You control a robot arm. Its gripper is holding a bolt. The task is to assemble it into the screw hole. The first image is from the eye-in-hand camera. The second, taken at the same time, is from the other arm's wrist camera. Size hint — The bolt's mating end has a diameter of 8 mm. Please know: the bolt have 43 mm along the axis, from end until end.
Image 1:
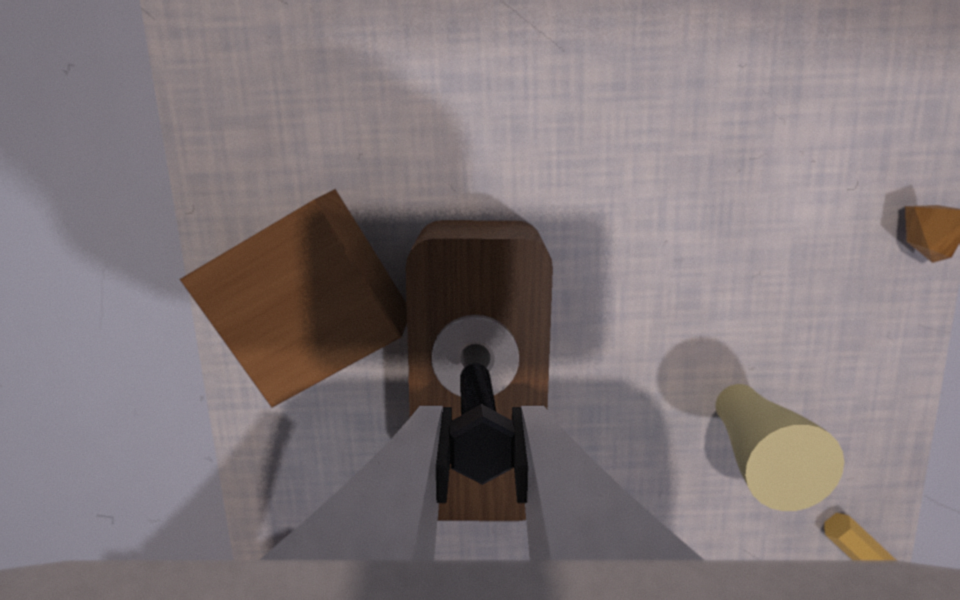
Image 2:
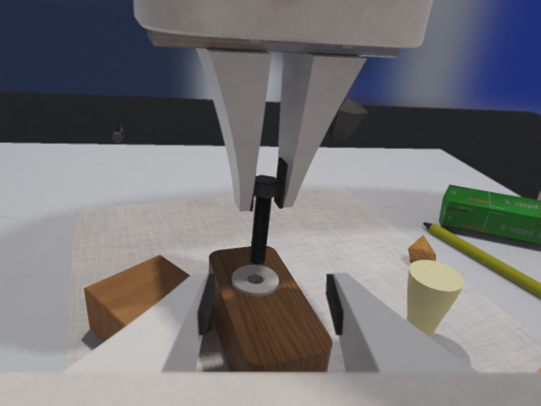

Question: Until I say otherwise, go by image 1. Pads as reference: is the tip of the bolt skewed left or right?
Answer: Left

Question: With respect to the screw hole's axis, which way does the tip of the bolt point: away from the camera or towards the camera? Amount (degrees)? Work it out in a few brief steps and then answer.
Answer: Tip at [475, 376]
30 mm back along its center line: [479, 424]
If it were straight, that would be at [473, 432]
The difference has a component of 7.5 px towards the camera
At about 4.28 px/mm, that's 7.5 / 4.28 = 1.8 mm
Its back end leans asin(1.8 / 30) = 3° that way, so its tip points away from the camera
Final answer: 3 degrees away

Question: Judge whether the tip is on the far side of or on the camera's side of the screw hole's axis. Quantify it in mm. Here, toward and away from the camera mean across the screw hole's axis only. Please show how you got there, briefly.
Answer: Image 1: tip at [475, 376], screw hole at [475, 359]
Image 2: tip at [257, 261], screw hole at [255, 277]
Let g be the gap along the axis, d the offset away from image 1's camera, and s the offset to the right in image 1
s ≈ 0.0 mm
In image 1 it looks 4.5 mm out along the axis: 0.36 g + 0.93 d = 4.5
In image 2 it looks 8.0 mm out along the axis: 0.81 g - 0.56 d + 0.19 s = 8.0
Solving: g = 10.4 mm, d = 0.8 mm
Final answer: 0.8 mm to the far side

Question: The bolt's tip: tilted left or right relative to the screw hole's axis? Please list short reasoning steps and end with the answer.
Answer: Tip at [475, 376]
30 mm back along its center line: [479, 424]
If it were straight, that would be at [473, 432]
The difference has a component of 6.1 px right
At about 4.72 px/mm, that's 6.1 / 4.72 = 1.3 mm
Its back end leans asin(1.3 / 30) = 2° that way, so its tip points left
Final answer: Left
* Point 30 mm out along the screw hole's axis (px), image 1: [474, 407]
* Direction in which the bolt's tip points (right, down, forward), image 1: [-0.04, -0.22, 0.98]
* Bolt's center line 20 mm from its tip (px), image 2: [261, 224]
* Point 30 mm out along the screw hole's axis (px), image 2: [259, 226]
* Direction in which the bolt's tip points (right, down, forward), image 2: [-0.10, 0.92, 0.37]
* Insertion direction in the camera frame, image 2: [-0.08, 0.90, 0.43]
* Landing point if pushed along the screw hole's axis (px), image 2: [255, 278]
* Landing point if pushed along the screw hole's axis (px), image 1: [475, 361]
